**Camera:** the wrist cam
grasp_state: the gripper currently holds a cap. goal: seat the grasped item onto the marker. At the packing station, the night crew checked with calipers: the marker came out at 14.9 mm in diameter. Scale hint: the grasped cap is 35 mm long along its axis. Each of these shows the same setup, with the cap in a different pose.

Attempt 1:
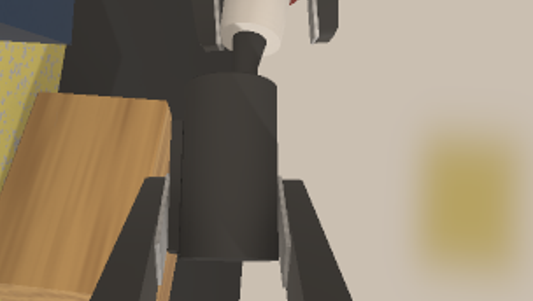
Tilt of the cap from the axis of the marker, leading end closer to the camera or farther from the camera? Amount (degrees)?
8° closer
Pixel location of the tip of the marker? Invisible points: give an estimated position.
[242, 80]

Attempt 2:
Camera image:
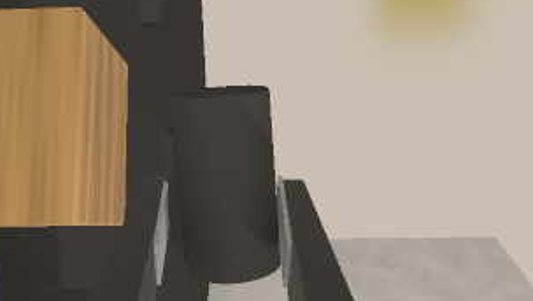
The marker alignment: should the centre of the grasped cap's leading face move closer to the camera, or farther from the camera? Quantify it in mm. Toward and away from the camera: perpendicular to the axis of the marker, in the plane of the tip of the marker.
0.7 mm closer
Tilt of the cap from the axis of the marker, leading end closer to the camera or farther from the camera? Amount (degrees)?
11° closer
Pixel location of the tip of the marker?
[150, 25]

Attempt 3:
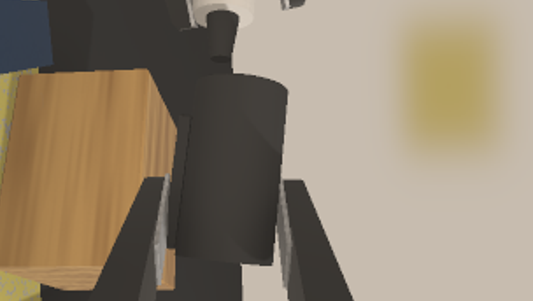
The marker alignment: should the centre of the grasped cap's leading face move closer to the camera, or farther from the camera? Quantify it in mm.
3.7 mm farther
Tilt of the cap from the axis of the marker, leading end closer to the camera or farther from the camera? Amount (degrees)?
2° closer
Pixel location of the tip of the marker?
[220, 59]

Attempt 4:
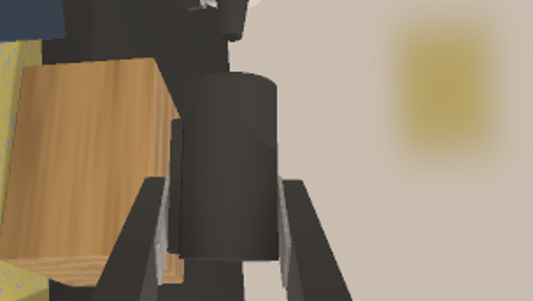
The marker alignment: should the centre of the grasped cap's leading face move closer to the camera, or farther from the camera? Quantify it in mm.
0.0 mm
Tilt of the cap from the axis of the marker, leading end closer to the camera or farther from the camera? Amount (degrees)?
0°
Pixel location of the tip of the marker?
[231, 37]

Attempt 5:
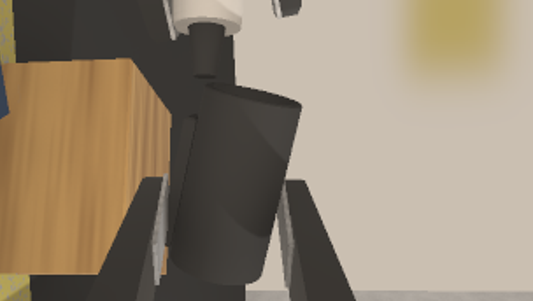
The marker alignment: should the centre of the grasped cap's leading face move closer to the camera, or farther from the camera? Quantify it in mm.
1.4 mm farther
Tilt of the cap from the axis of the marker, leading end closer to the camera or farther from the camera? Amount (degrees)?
18° closer
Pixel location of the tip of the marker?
[204, 76]
